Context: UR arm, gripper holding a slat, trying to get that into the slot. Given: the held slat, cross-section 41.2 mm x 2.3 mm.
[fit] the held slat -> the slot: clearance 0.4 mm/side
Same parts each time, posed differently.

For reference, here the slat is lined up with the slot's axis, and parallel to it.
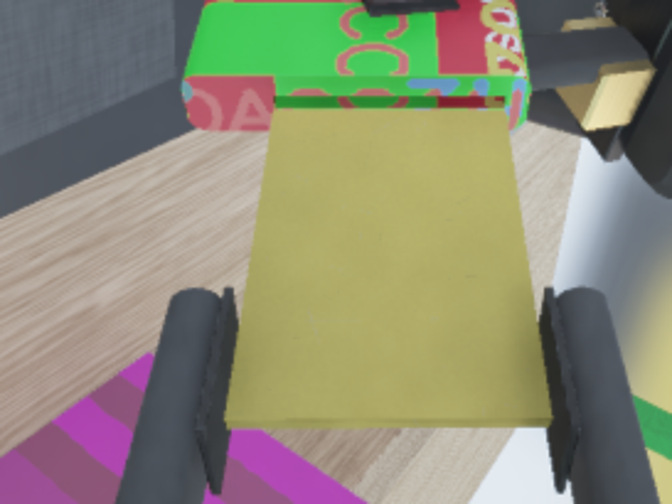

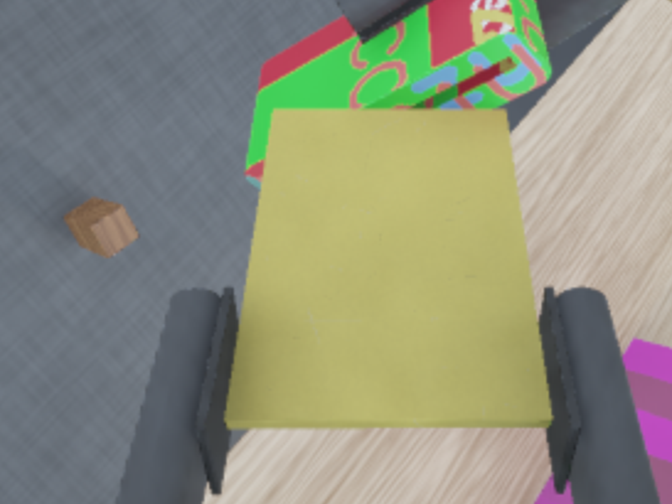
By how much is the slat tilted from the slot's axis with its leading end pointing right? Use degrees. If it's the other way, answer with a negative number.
1

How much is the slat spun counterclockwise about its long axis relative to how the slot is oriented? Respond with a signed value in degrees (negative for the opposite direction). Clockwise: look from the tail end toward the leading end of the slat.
-37

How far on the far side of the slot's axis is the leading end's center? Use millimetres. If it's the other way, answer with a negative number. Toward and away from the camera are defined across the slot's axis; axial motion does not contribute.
-0.7

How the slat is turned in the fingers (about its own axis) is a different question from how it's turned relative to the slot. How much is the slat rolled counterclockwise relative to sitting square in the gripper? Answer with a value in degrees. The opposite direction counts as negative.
0

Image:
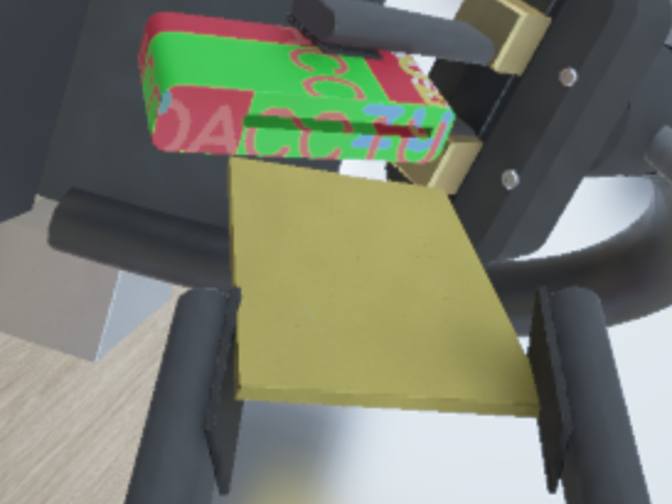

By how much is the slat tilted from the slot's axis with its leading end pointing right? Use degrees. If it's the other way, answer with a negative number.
5

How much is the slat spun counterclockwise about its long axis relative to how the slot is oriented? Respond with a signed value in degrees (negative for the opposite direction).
0

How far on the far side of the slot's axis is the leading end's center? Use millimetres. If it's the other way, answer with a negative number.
-2.1

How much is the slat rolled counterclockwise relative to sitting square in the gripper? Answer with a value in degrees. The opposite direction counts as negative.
-17
